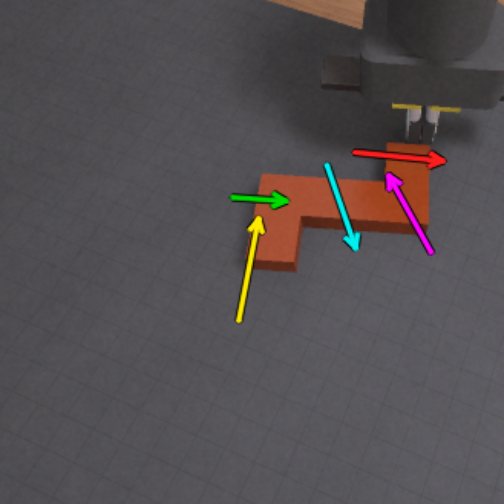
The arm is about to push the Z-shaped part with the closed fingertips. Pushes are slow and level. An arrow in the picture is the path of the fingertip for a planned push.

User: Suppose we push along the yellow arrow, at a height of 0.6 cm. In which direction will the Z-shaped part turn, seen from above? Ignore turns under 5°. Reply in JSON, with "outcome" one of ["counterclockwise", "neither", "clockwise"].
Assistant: {"outcome": "clockwise"}
